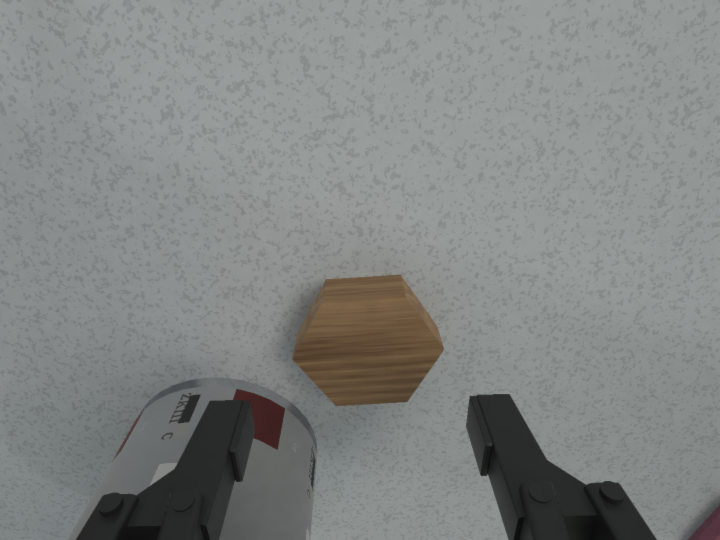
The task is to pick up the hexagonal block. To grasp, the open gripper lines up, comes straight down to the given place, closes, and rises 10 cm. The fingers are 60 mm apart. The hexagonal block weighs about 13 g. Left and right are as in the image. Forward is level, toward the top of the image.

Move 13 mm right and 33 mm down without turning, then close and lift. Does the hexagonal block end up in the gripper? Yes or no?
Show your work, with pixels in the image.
Open fingertips: (310, 343) and (484, 340)
Their height above the table: 5 mm
Way in: a finger hits the hexagonal block at (309, 370).
Answer: No

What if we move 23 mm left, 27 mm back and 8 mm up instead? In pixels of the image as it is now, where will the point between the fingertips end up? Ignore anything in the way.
(283, 502)

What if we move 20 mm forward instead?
(360, 354)
